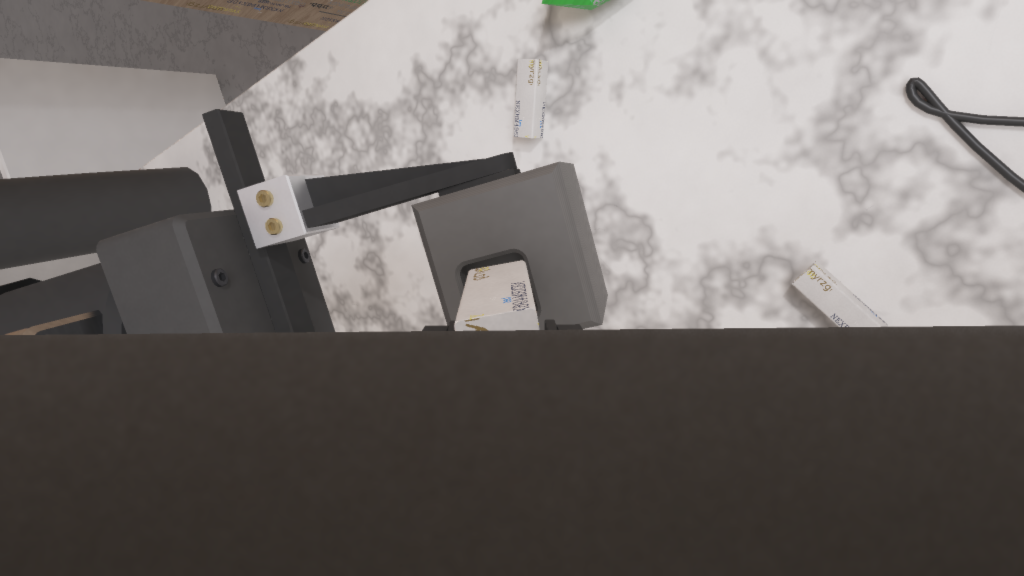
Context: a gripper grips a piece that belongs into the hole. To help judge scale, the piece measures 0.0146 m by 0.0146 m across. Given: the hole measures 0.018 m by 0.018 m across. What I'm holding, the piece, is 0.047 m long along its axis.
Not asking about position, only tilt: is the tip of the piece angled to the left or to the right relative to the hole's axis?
left
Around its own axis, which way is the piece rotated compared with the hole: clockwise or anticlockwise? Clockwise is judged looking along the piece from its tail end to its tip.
clockwise
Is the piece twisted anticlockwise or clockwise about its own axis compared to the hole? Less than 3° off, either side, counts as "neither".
clockwise
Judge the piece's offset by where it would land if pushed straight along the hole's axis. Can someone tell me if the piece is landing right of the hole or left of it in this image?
It's landing right of it.
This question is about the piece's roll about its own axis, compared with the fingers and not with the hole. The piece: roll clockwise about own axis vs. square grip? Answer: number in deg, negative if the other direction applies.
-10
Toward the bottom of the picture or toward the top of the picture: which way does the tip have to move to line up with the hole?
down
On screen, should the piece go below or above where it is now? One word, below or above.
below
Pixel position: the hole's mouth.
(497, 292)
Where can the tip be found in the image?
(501, 292)
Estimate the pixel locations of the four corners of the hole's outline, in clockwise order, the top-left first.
(456, 267), (520, 250), (539, 316), (475, 332)
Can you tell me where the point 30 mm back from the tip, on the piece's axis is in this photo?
(501, 326)
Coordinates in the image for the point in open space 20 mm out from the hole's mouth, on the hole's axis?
(479, 308)
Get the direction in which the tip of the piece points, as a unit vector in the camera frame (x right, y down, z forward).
[-0.02, -0.22, 0.98]
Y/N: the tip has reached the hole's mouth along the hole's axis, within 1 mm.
no
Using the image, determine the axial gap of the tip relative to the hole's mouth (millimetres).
6 mm
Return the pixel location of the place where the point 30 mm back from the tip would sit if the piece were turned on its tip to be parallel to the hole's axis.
(471, 321)
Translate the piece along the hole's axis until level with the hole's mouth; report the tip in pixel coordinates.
(506, 288)
